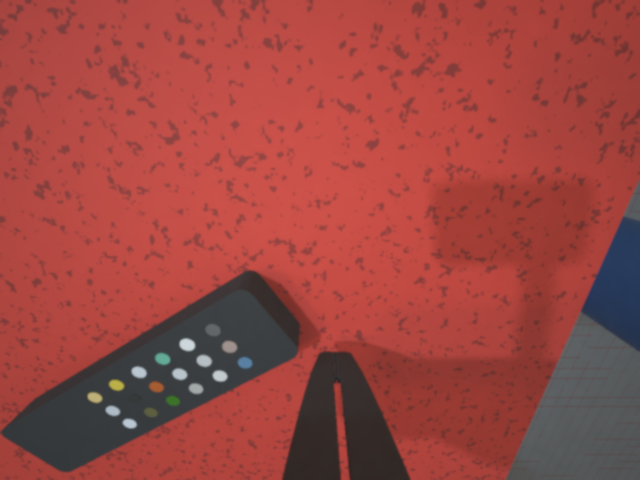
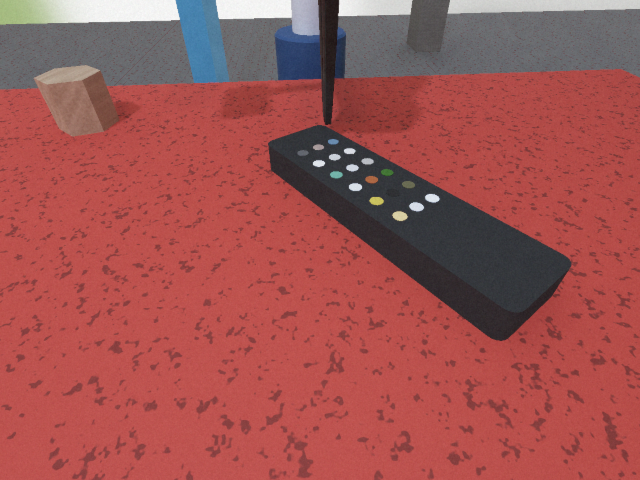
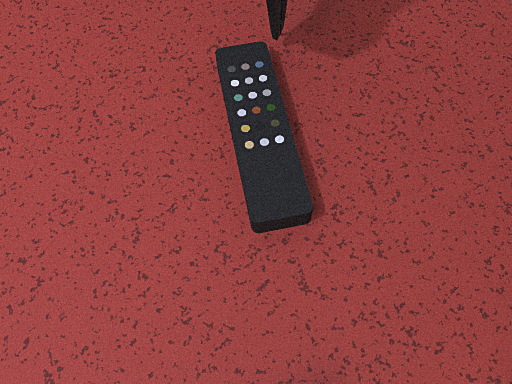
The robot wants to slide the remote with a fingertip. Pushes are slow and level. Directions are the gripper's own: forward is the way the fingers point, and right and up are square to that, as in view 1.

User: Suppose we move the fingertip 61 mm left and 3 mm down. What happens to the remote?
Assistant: It slides, and turns counterclockwise by about 15° (seen from above).
